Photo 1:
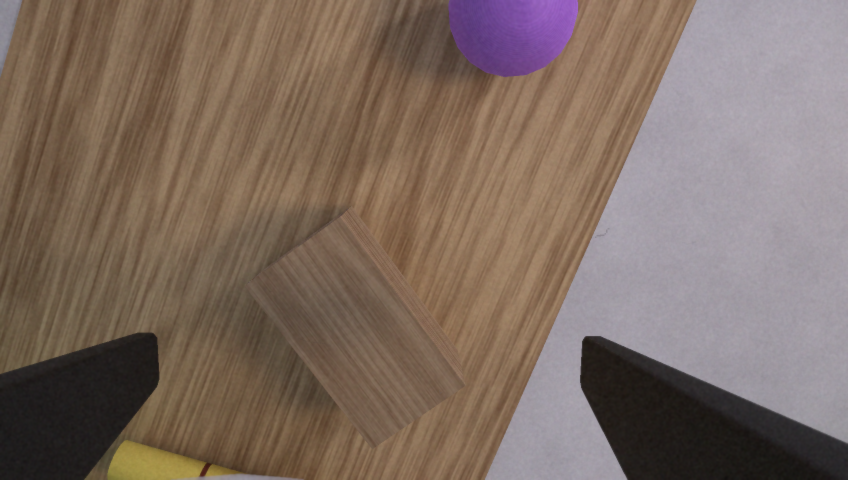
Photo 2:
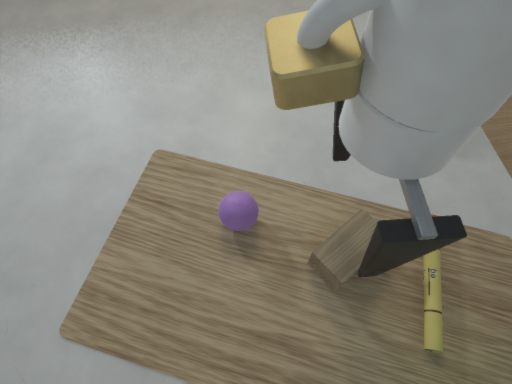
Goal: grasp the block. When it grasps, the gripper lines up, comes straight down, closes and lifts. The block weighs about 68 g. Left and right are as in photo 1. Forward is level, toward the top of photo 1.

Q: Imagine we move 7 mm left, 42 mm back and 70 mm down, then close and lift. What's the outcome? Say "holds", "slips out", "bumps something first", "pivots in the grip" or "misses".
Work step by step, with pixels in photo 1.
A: Open fingertips: [226, 401] and [506, 403]
Their height above the table: 25 mm
Way in: clear.
The fingers overlap it by 13 mm from their tips.
They meet a corner or a slope.
That's too steep for friction to hold.
Answer: slips out

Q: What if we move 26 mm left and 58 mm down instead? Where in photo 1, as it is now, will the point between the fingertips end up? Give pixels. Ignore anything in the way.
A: [308, 300]

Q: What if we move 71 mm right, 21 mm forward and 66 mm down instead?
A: [584, 236]

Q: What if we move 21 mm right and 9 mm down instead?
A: [452, 347]

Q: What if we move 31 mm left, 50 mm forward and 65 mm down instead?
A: [290, 154]
